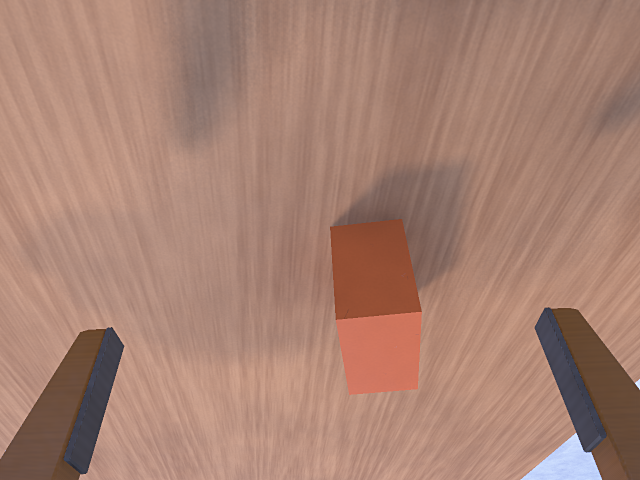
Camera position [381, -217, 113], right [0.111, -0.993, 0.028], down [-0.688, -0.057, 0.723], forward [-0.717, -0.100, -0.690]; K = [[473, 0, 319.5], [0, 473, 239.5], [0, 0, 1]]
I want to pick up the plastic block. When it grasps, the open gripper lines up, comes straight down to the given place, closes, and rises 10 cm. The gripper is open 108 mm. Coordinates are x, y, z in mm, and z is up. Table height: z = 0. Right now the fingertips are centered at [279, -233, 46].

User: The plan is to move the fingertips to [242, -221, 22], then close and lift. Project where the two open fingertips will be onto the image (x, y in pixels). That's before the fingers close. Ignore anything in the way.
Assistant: [123, 333] and [435, 318]

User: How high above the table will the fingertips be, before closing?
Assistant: 22 mm

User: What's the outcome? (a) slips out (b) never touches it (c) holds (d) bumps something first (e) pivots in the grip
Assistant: c

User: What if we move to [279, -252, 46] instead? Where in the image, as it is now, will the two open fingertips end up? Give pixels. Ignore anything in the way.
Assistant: [193, 338] and [606, 320]

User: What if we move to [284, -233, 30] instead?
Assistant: [130, 277] and [527, 258]
